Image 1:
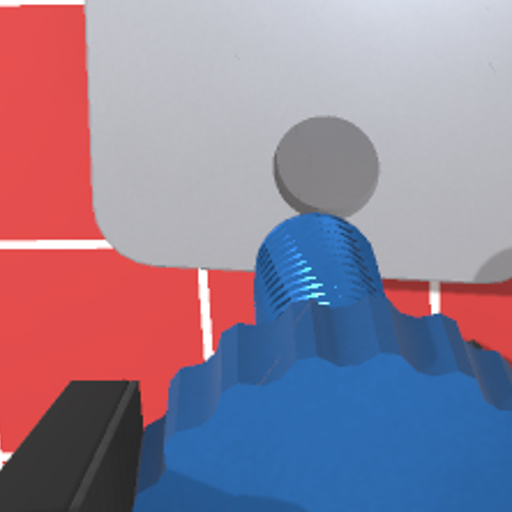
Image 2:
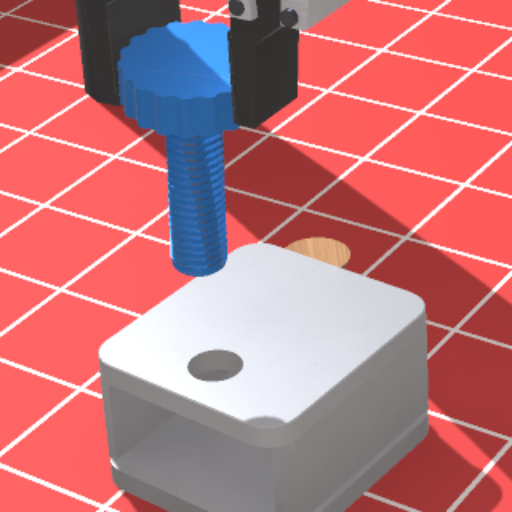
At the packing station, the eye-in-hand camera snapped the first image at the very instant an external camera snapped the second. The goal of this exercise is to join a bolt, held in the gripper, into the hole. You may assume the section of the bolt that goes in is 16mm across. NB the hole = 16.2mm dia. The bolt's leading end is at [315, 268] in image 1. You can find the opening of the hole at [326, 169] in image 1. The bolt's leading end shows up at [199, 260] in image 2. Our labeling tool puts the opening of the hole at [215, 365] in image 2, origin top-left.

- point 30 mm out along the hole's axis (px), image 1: [314, 223]
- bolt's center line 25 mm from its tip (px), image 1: [326, 351]
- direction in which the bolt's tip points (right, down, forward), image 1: [-0.11, -0.48, 0.87]
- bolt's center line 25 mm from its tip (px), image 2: [196, 187]
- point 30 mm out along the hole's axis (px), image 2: [208, 276]
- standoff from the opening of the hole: 38 mm
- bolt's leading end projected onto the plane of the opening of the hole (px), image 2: [208, 372]
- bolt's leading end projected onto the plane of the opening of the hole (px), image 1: [329, 194]
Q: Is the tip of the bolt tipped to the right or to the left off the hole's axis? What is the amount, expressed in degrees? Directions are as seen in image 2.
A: 2° left
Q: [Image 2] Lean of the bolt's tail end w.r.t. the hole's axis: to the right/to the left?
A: right
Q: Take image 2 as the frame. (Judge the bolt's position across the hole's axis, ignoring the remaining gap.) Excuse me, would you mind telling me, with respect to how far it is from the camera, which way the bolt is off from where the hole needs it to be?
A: Too near the camera
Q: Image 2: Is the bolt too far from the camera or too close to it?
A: Too close to the camera, by 3 mm.
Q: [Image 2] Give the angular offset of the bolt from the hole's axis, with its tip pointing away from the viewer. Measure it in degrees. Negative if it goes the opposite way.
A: 7
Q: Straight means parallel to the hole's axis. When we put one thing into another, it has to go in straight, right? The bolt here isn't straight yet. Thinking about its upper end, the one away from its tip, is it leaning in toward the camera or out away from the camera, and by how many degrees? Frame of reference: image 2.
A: In toward the camera, 7 degrees.
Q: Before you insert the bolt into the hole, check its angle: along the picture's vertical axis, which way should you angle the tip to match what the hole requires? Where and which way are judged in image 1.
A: Down
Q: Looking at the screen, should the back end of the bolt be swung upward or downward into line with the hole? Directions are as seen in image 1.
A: upward
